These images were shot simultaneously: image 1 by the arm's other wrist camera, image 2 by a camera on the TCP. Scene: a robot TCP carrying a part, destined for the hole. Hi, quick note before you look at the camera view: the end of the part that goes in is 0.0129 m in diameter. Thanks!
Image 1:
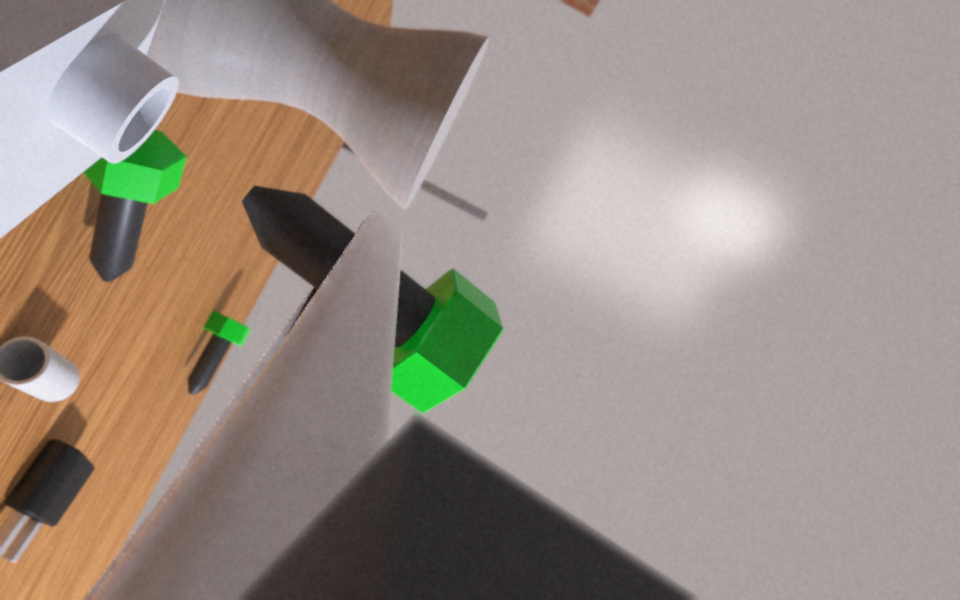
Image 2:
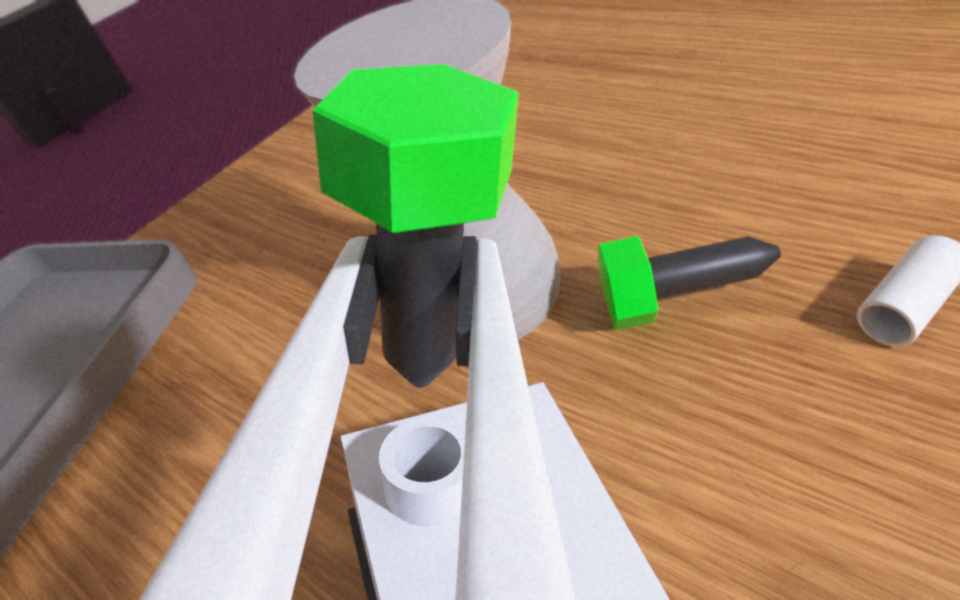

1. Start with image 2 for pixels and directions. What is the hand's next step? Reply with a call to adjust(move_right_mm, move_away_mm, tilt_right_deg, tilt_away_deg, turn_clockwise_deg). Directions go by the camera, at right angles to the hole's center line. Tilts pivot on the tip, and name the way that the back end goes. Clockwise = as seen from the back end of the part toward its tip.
adjust(0.0, 0.0, -3, 0, 0)
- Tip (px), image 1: (248, 193)
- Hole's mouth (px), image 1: (144, 120)
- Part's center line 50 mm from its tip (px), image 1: (454, 352)
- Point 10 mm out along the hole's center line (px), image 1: (196, 156)
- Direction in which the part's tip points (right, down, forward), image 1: [-0.74, -0.60, -0.31]
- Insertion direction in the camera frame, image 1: [-0.77, -0.57, -0.27]
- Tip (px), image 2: (420, 380)
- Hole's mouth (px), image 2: (426, 453)
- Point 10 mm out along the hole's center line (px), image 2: (423, 419)
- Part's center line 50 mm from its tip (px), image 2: (420, 111)
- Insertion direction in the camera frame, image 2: [0.00, 0.77, 0.63]
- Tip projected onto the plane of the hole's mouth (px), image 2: (426, 453)
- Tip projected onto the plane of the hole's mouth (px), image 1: (144, 120)
